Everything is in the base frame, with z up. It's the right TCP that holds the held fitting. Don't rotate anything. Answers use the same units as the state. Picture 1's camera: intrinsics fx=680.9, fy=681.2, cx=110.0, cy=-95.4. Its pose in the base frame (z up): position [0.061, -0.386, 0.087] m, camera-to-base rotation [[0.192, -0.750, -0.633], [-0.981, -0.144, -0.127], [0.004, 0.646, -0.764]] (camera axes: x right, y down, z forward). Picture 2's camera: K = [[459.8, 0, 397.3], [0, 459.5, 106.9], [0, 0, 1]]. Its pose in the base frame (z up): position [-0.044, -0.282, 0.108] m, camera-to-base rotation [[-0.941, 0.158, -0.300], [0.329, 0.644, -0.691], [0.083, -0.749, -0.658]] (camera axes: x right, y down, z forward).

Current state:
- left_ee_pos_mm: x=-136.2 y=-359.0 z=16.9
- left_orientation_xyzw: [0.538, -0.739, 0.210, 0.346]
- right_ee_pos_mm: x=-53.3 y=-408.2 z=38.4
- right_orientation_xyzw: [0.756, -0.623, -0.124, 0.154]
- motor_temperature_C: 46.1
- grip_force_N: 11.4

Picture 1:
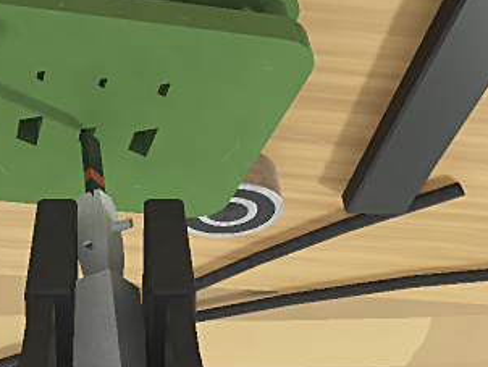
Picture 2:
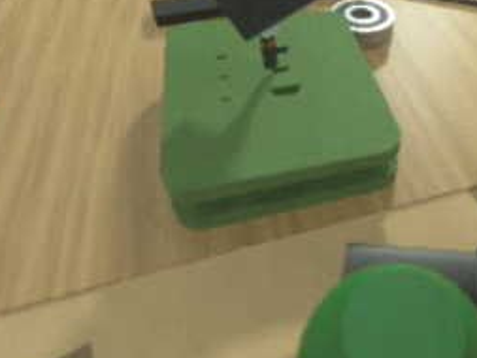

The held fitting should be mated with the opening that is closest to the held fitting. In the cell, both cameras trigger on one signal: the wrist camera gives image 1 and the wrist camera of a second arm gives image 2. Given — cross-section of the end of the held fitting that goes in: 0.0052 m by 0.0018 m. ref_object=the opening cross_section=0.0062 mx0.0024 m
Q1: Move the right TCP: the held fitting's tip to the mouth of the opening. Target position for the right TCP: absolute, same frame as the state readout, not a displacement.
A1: x=-55.6 y=-408.0 z=37.0
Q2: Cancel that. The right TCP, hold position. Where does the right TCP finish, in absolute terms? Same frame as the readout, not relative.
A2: x=-53.3 y=-408.2 z=38.4
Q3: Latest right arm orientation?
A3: [0.756, -0.623, -0.124, 0.154]
